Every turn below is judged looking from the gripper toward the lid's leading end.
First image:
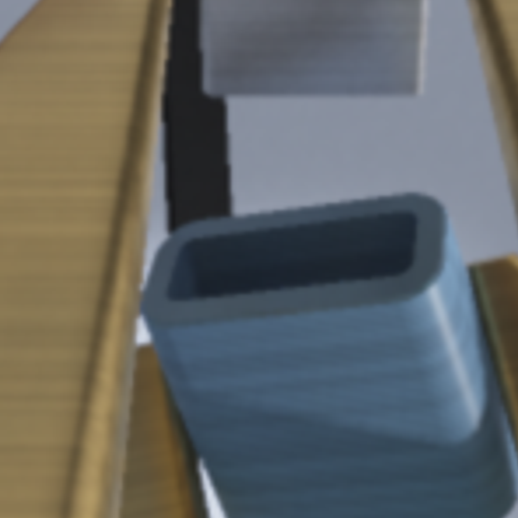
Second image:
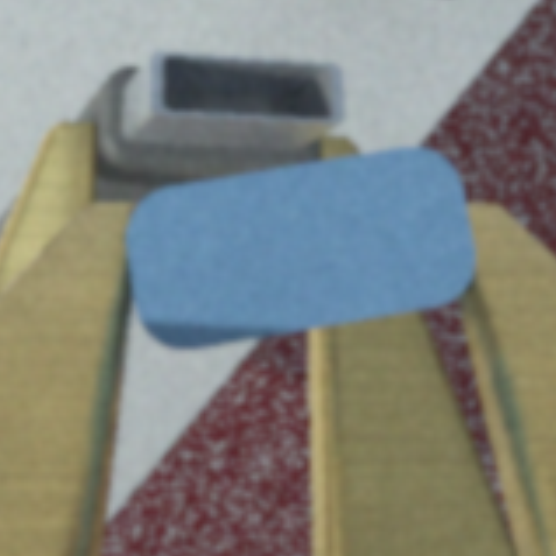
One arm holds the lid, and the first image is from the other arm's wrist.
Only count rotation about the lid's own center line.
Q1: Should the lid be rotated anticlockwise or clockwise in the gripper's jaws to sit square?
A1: clockwise
